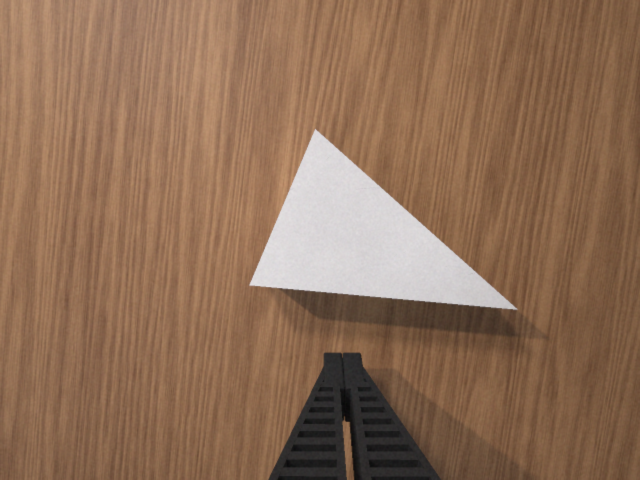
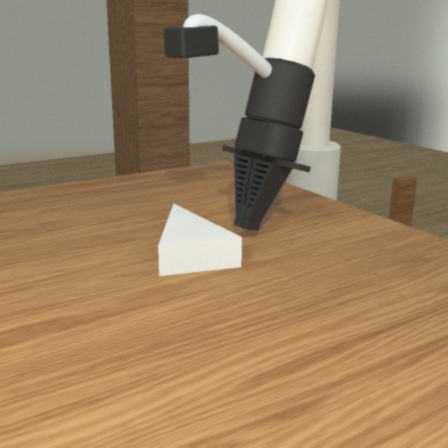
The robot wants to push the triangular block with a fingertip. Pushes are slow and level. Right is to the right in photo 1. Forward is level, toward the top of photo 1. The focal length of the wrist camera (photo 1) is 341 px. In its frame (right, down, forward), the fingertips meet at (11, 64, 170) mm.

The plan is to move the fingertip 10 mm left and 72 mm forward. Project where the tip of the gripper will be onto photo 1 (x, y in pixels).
(320, 222)

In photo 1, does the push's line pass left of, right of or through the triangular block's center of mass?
Left of it

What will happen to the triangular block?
It slides, and turns clockwise by about 30° (seen from above).
